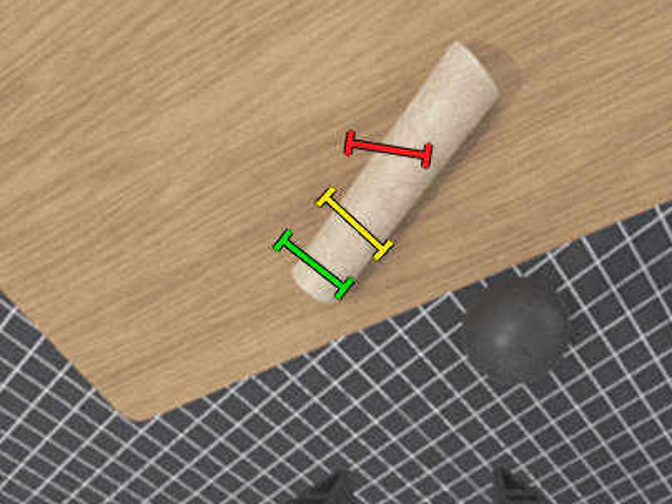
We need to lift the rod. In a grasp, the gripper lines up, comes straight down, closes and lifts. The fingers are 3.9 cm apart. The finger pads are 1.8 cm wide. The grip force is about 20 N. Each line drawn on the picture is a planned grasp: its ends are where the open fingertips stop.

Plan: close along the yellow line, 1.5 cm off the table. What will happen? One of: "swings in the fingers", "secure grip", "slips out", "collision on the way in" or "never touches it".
secure grip
